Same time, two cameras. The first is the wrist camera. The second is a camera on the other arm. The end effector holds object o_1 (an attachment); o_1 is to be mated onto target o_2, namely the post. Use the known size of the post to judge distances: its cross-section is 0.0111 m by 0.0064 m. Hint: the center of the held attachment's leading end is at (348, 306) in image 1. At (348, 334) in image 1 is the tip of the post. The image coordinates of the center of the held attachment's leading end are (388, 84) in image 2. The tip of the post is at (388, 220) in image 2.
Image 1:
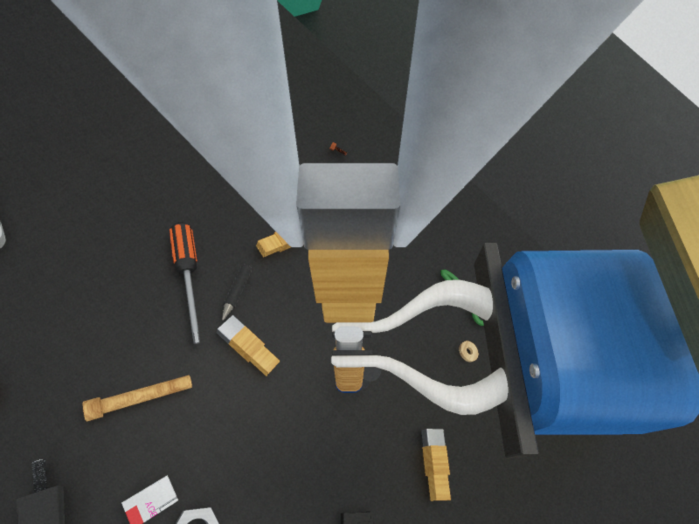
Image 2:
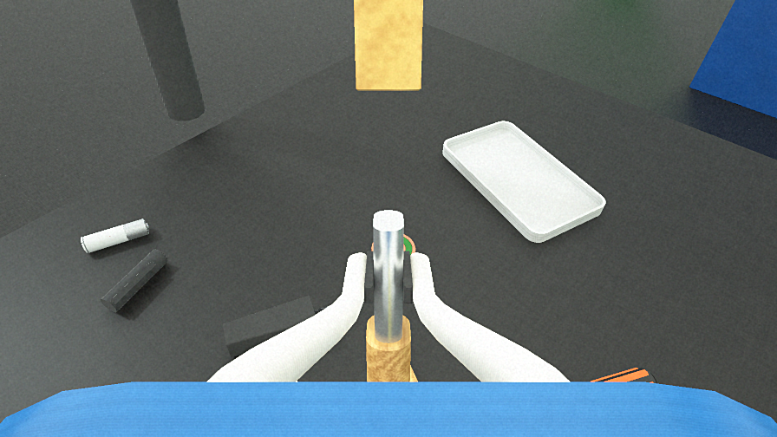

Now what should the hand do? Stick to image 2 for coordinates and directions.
It's lined up and straight, so push it straight on.
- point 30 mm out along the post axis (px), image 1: (348, 304)
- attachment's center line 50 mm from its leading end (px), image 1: (348, 221)
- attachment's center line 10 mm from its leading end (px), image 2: (388, 27)
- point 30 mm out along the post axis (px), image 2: (388, 74)
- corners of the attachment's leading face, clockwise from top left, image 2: (360, 78), (416, 78), (421, 91), (355, 91)
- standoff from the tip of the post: 28.2 mm
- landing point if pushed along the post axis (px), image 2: (388, 220)
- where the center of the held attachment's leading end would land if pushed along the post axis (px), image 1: (348, 334)
